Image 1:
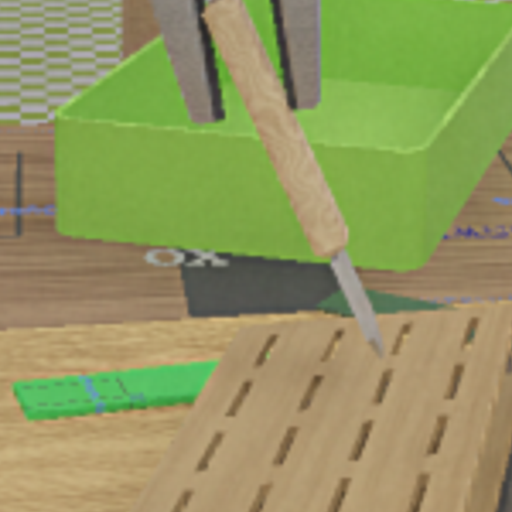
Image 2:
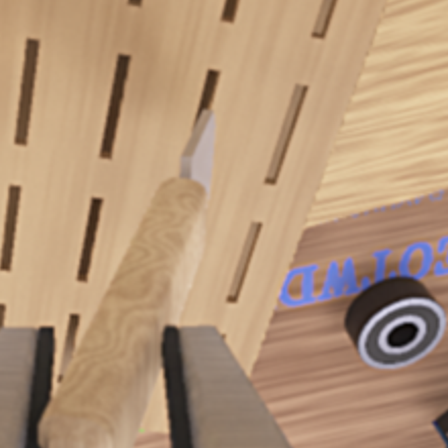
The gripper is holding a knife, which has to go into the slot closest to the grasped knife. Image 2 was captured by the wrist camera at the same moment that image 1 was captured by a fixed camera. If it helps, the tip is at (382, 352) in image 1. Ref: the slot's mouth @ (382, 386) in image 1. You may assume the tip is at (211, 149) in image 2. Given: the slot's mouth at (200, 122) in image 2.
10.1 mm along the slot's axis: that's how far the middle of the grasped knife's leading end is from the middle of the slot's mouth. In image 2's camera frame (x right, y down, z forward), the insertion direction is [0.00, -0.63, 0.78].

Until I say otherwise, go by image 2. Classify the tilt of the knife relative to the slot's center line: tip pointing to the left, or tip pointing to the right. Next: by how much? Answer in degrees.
right, 14°

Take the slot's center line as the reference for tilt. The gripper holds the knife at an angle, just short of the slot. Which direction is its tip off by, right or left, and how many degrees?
Right, 14 degrees

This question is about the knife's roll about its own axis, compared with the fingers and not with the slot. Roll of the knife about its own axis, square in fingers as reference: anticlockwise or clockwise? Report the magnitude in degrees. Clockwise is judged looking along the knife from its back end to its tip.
0°

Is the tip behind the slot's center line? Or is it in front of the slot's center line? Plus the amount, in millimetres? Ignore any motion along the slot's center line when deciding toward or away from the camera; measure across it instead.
behind, 1.8 mm

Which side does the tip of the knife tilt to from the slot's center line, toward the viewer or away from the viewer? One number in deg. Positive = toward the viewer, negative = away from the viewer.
-6

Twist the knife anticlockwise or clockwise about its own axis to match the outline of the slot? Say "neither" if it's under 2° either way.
clockwise

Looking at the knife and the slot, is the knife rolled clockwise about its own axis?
no
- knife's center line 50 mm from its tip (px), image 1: (303, 182)
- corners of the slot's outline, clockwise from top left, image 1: (384, 369), (394, 368), (380, 404), (369, 405)
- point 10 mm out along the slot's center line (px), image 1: (377, 351)
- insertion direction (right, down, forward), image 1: [0.12, 0.94, 0.32]
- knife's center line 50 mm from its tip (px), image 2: (160, 267)
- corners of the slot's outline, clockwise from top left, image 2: (207, 68), (221, 70), (194, 172), (181, 170)
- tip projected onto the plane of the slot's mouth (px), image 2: (206, 128)
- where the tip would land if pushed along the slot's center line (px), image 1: (388, 388)
